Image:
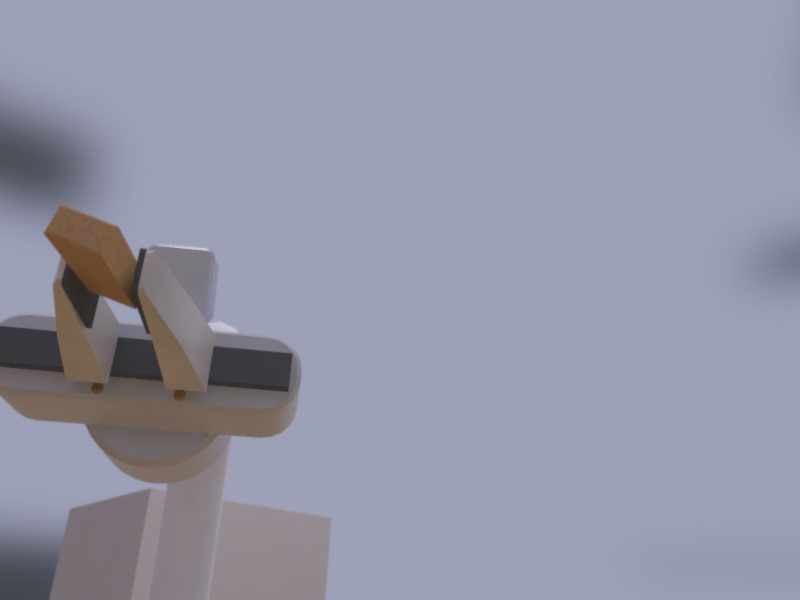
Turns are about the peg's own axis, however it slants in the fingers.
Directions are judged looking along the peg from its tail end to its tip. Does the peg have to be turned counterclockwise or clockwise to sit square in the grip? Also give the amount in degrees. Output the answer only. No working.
clockwise, 17 deg
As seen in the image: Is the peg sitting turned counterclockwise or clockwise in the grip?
clockwise
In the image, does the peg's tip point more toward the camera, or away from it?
toward
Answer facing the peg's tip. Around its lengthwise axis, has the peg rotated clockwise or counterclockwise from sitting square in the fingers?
clockwise
